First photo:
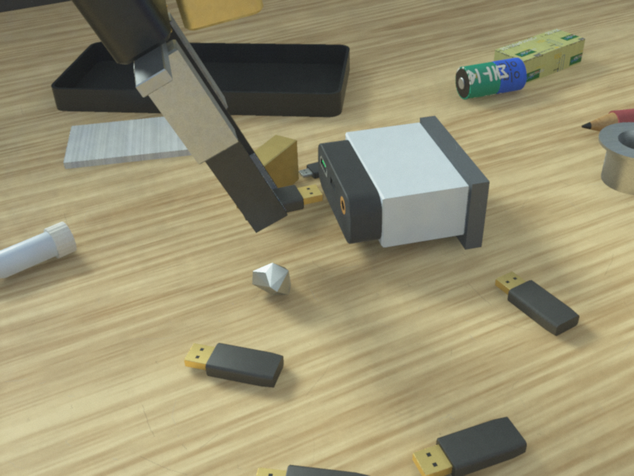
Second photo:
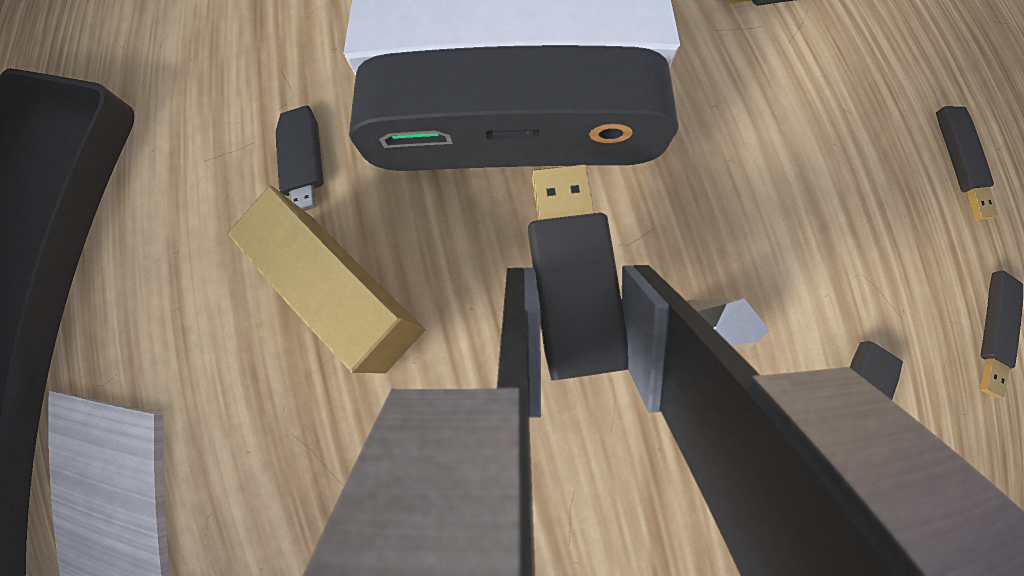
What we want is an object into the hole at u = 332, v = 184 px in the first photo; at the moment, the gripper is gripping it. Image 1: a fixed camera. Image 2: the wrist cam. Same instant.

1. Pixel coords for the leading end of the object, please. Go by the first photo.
(319, 192)

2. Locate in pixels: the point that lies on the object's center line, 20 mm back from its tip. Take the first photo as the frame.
(285, 199)

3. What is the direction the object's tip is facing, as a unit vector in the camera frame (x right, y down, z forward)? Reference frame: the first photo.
[0.94, -0.21, 0.25]

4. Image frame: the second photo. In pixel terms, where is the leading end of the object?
(558, 170)

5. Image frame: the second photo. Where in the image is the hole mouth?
(512, 134)

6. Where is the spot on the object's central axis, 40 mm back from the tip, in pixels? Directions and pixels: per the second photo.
(586, 349)

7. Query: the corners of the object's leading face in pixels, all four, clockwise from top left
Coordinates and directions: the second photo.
(532, 169), (585, 163), (583, 171), (531, 177)

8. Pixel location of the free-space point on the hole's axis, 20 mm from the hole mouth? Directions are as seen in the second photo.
(514, 215)

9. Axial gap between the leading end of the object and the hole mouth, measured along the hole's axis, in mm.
10 mm

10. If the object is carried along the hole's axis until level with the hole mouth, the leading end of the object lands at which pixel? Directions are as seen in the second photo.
(556, 129)

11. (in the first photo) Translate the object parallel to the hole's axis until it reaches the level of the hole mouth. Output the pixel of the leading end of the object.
(337, 189)

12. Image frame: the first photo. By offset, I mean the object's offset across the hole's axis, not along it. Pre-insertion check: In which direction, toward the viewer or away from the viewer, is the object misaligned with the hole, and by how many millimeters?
Toward the viewer, 10 mm

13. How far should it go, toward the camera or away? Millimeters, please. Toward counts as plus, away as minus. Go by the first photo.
-10 mm

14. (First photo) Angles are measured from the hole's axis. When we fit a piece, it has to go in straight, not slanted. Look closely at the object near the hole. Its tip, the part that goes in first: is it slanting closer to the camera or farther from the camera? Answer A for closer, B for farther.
B

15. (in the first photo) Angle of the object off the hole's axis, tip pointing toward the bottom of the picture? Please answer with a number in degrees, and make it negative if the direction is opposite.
-3

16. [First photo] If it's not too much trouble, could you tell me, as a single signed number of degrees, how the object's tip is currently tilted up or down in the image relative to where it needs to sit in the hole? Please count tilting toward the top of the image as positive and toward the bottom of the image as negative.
+3°
